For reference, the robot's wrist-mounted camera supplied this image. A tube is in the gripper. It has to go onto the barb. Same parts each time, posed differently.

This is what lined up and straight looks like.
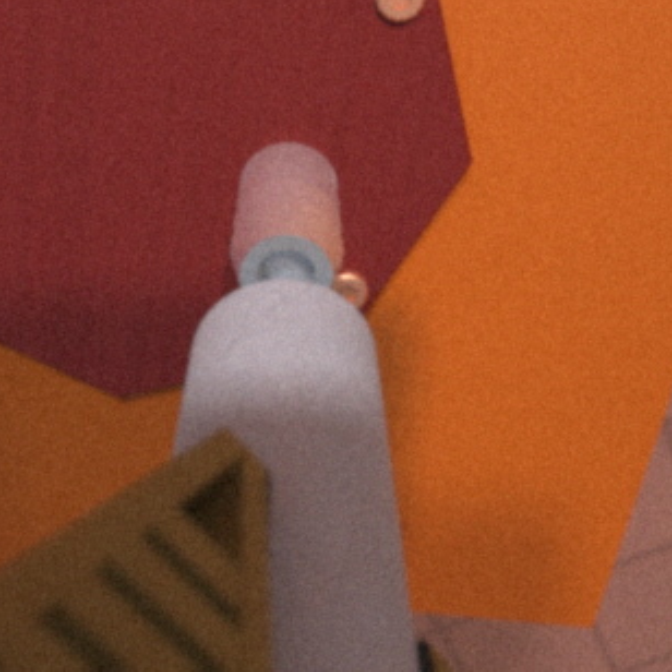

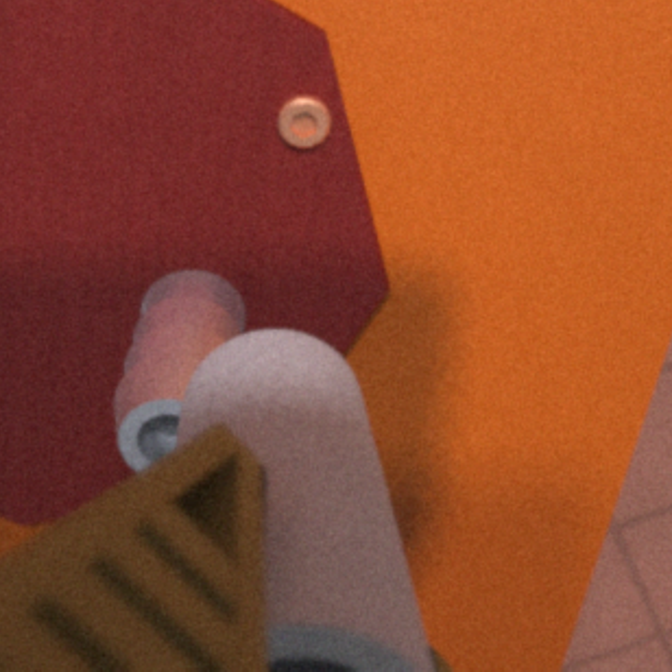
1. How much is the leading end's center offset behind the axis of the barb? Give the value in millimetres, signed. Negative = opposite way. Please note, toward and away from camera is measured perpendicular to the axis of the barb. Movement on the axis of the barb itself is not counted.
-8
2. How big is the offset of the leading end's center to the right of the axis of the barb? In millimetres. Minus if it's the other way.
+10
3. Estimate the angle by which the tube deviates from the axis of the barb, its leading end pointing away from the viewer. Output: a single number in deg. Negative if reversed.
+11
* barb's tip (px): (169, 440)

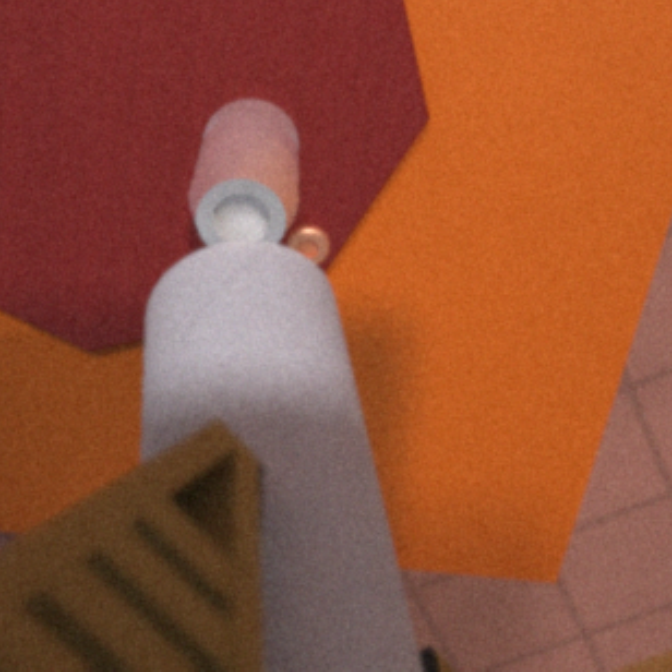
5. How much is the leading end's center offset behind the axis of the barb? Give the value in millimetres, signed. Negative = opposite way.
-1
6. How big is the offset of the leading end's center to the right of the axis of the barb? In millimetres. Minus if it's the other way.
+1
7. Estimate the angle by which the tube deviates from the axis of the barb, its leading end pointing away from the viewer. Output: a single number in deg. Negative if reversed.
-8
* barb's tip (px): (241, 219)

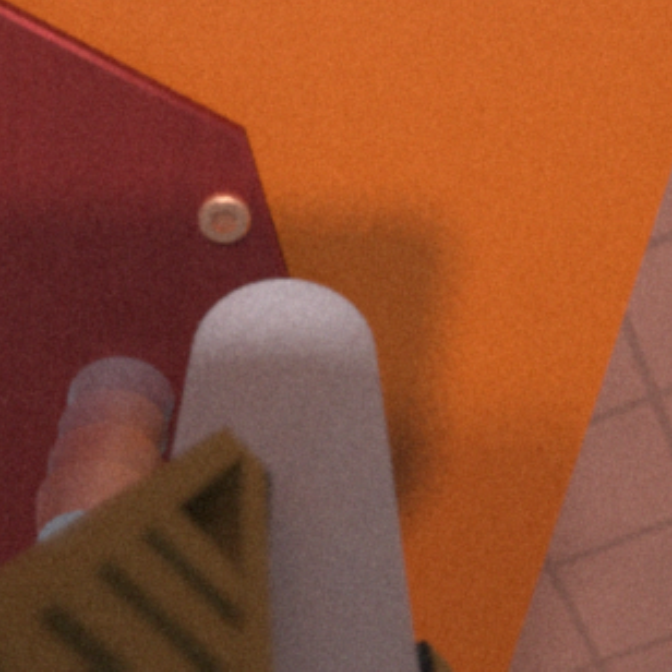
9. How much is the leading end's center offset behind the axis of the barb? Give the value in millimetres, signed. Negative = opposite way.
-28
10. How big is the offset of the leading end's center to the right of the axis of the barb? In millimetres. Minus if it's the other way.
+18
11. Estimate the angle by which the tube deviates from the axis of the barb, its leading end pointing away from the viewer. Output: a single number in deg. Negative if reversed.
+2
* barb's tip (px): (87, 548)

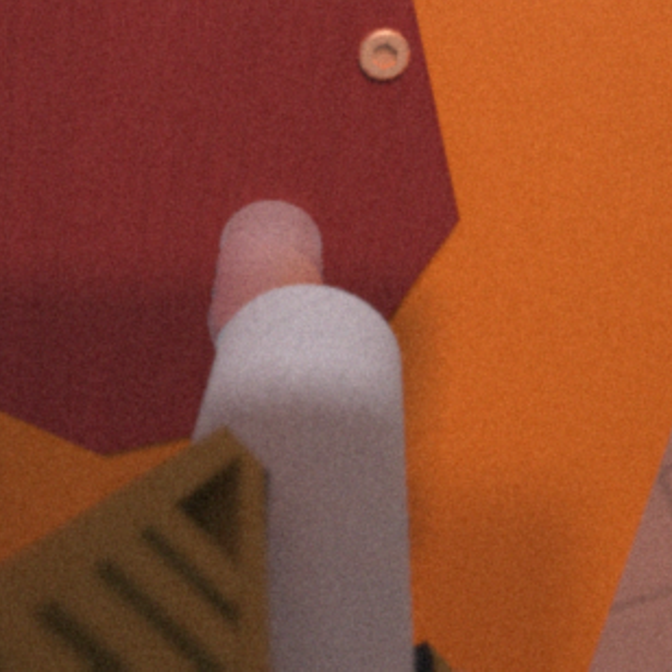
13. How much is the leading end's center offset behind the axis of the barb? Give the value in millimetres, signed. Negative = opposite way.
-6
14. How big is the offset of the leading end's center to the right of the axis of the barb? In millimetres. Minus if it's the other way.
+5
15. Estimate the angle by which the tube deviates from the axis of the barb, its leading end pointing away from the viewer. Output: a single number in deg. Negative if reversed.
+1
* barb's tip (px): (264, 349)

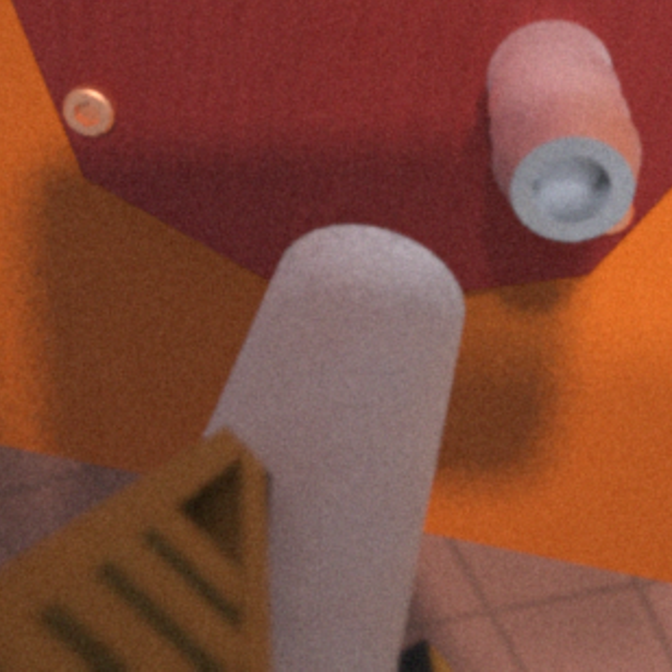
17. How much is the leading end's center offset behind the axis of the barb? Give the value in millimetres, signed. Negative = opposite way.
+11
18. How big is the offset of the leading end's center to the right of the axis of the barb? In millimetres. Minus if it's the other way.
-18
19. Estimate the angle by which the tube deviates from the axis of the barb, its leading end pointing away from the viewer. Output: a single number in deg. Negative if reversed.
-8
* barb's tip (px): (571, 190)
